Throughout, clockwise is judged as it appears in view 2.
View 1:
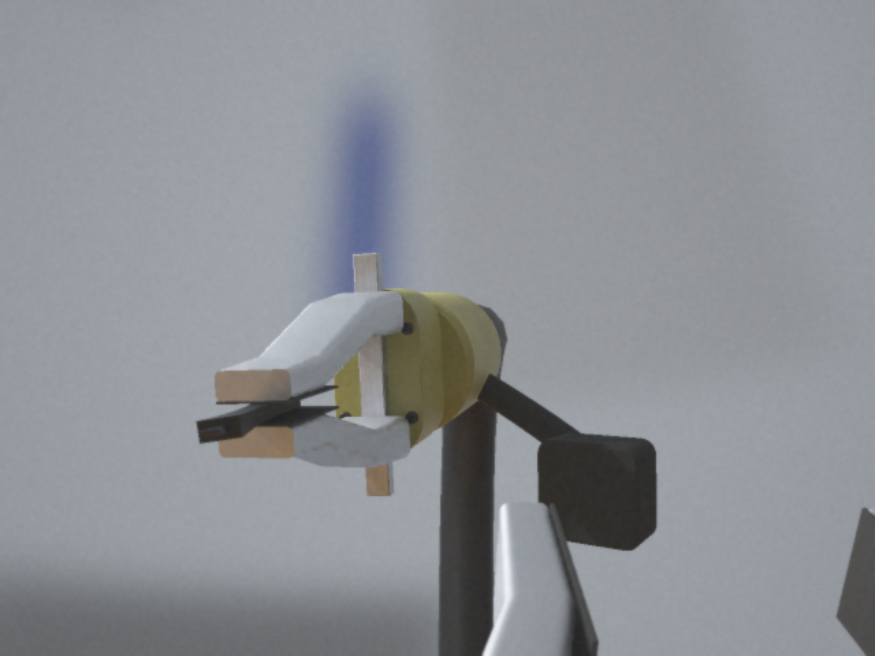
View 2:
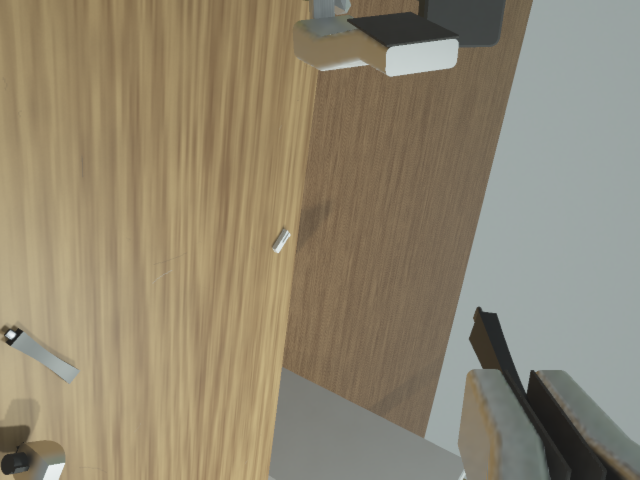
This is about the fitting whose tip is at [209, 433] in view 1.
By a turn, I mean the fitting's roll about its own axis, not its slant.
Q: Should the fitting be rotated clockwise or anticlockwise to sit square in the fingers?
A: anticlockwise

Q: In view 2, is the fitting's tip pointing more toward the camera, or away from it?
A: away
